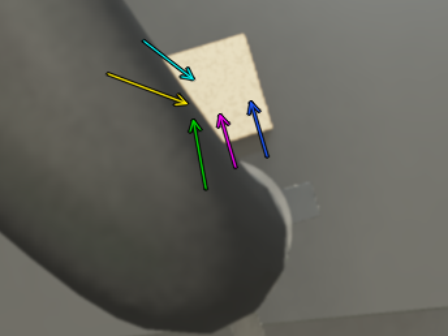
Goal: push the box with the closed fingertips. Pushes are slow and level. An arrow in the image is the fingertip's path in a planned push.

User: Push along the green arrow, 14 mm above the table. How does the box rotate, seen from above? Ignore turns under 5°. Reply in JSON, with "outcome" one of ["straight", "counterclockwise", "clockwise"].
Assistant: {"outcome": "clockwise"}
